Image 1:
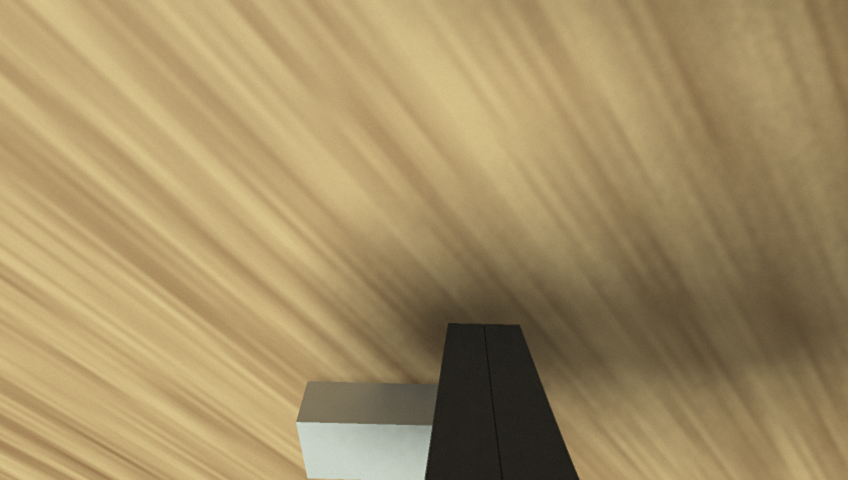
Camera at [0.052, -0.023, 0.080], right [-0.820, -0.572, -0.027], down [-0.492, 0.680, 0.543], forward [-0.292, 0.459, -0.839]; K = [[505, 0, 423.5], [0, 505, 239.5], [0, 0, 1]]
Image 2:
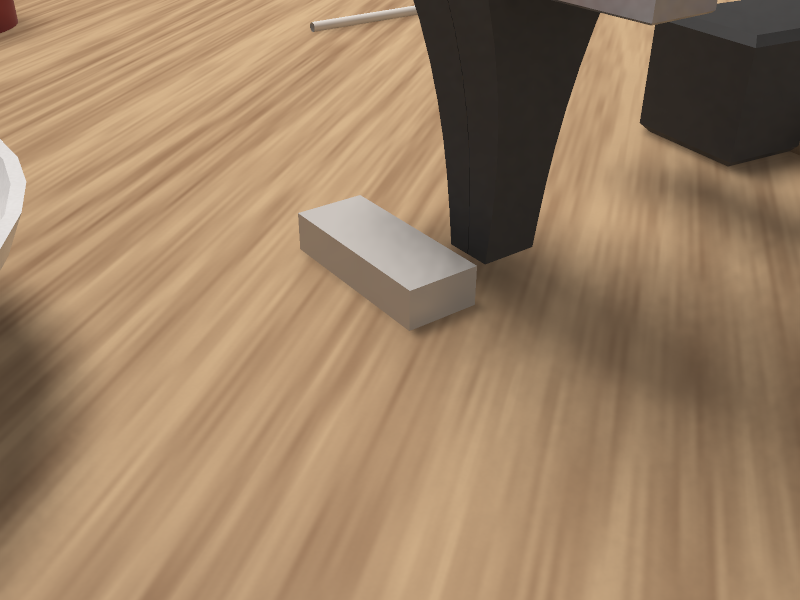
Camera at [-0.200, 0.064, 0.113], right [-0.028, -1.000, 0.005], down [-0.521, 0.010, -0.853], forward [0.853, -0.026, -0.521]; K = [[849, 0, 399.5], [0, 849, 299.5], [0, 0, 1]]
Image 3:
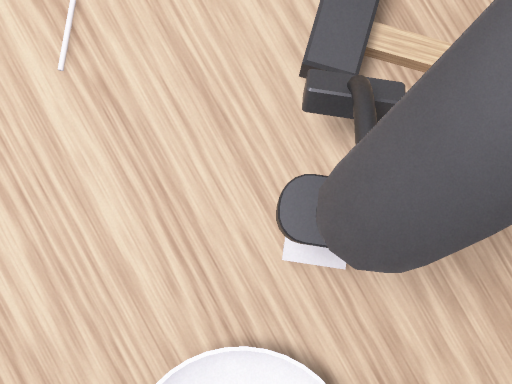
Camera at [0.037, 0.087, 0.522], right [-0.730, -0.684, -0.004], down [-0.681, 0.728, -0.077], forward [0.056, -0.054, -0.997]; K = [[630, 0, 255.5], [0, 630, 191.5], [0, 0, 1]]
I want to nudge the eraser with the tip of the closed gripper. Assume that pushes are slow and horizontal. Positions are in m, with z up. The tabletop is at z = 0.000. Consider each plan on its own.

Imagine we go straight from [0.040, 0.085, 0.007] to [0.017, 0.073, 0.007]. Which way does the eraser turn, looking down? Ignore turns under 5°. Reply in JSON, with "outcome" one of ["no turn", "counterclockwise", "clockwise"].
{"outcome": "no turn"}

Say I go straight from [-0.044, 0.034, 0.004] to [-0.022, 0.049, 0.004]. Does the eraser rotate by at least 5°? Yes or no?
No

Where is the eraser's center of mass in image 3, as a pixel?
[314, 251]

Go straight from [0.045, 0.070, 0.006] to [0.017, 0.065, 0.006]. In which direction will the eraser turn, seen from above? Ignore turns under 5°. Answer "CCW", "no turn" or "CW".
no turn

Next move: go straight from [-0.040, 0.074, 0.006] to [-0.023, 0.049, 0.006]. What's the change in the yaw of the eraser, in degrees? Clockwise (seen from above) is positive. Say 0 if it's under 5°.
-29

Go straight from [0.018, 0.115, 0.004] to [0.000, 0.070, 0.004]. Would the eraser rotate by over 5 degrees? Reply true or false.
true

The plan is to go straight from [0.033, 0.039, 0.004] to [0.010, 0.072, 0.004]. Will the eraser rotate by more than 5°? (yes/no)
yes

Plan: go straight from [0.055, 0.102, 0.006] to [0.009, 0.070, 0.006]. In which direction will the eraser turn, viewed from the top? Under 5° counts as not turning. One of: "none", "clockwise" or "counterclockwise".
none

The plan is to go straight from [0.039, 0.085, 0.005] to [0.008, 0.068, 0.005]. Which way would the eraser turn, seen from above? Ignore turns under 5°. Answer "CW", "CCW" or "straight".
straight
